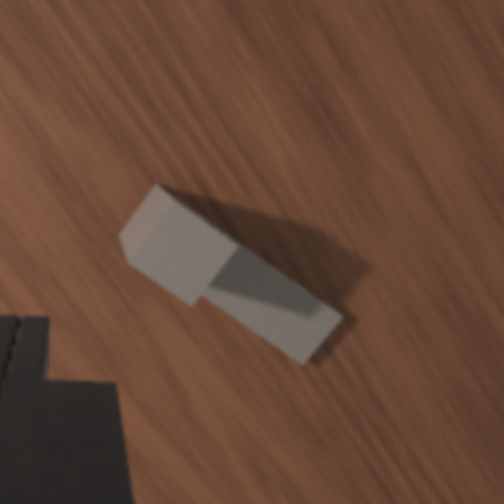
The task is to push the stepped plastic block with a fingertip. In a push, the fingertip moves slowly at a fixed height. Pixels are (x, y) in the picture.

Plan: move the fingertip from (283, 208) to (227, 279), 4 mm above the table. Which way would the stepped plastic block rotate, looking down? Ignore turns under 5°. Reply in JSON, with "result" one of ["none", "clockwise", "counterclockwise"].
{"result": "clockwise"}

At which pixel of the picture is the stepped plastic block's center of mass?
(197, 256)

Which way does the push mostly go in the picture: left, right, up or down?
down
